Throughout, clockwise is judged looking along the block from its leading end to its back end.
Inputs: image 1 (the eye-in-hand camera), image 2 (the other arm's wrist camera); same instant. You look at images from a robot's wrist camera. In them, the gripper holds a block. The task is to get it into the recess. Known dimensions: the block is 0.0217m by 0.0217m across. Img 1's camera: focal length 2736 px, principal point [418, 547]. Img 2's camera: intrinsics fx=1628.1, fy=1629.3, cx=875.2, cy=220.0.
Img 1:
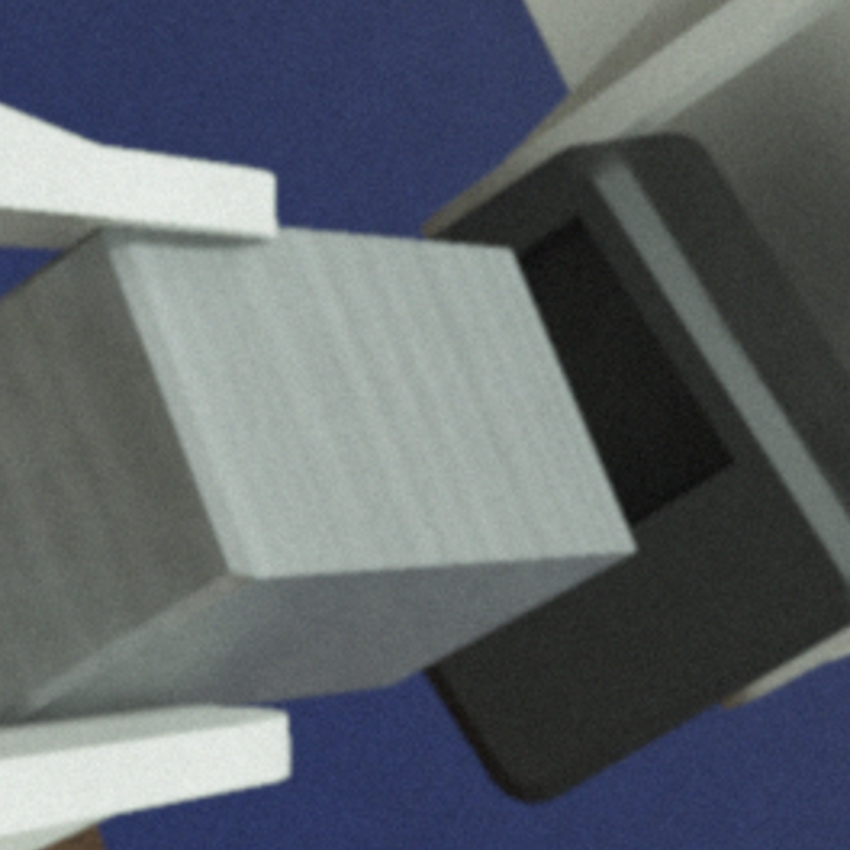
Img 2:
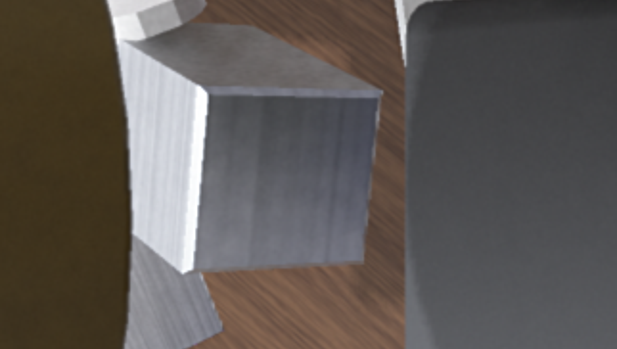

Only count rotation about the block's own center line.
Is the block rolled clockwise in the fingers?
yes
